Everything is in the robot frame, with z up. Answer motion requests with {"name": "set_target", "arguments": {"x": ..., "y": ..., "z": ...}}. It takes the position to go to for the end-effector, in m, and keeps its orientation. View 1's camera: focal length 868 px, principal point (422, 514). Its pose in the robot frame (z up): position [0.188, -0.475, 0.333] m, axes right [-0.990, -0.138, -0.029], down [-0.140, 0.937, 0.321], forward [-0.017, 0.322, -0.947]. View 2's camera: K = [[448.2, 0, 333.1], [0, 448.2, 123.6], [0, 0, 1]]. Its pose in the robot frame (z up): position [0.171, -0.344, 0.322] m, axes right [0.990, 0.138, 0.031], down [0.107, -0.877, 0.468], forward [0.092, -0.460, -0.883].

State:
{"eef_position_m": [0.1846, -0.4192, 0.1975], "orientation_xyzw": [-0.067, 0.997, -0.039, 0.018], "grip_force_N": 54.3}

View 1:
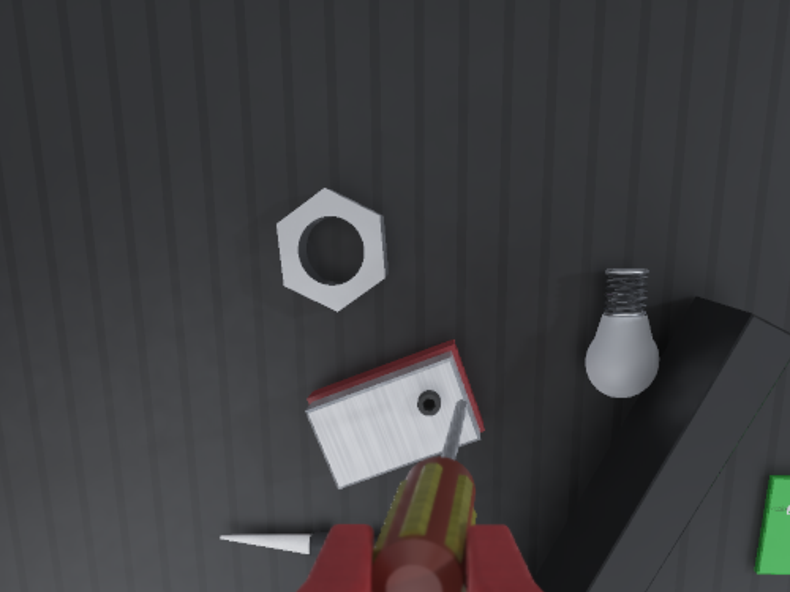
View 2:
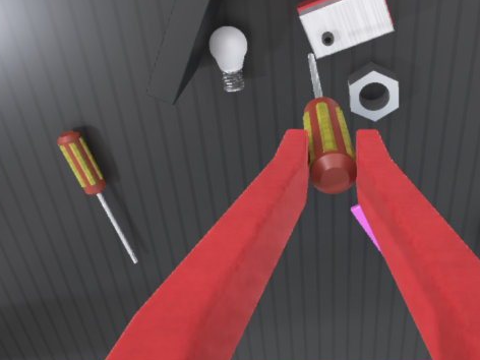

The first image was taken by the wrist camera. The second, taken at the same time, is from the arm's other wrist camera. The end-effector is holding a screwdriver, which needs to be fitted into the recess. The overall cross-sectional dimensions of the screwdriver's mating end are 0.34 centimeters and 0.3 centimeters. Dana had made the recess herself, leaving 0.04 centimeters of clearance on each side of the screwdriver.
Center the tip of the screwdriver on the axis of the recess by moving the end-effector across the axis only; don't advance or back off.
{"name": "set_target", "arguments": {"x": 0.1937, "y": -0.4144, "z": 0.1975}}
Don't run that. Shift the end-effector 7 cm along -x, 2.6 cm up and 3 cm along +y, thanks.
{"name": "set_target", "arguments": {"x": 0.1146, "y": -0.3892, "z": 0.2235}}
